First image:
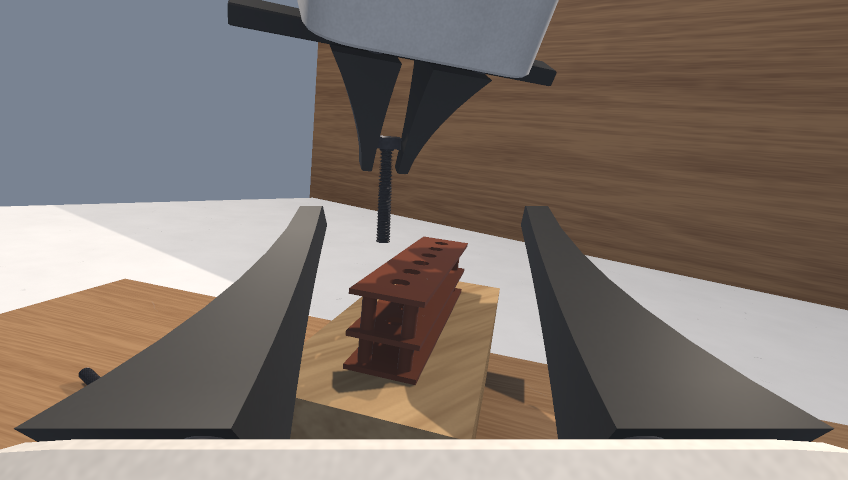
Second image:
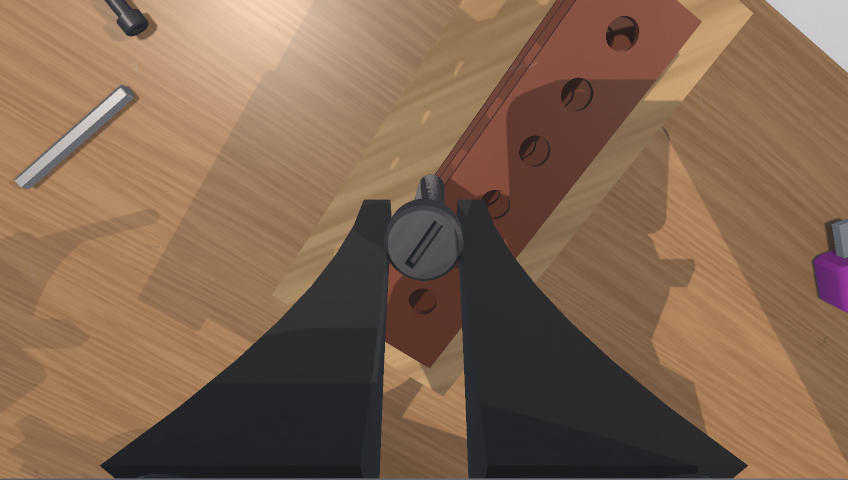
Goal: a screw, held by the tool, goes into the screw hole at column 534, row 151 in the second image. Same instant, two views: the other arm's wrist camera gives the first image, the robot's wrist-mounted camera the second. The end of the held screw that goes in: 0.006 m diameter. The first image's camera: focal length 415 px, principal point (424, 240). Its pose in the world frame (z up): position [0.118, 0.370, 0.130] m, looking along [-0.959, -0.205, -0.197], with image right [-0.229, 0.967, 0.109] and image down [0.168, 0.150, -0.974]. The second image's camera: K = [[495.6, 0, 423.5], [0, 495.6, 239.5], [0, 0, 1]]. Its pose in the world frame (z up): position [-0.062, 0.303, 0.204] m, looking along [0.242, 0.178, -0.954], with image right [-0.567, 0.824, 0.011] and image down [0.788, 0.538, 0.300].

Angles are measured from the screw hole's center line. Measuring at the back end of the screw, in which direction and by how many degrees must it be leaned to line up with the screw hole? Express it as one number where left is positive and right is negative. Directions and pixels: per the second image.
-3°
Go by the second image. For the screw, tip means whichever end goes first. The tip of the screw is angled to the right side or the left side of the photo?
It is angled to the right side.
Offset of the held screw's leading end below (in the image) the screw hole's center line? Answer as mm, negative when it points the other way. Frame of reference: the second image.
+6.9
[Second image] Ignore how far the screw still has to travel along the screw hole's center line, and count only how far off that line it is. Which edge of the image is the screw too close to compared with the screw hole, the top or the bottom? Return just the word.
bottom
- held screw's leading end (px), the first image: (383, 241)
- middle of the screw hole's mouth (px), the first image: (428, 255)
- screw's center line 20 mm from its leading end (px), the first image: (384, 194)
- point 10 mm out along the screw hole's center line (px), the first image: (431, 234)
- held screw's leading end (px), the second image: (431, 186)
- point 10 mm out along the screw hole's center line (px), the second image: (545, 157)
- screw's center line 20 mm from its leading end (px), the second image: (428, 207)
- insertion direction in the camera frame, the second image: [-0.01, -0.30, 0.95]
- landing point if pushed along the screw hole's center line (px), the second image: (430, 180)
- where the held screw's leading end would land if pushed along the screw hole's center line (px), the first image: (381, 258)
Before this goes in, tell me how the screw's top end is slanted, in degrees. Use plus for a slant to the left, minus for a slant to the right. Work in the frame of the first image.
+3°
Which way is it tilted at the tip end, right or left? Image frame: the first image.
right
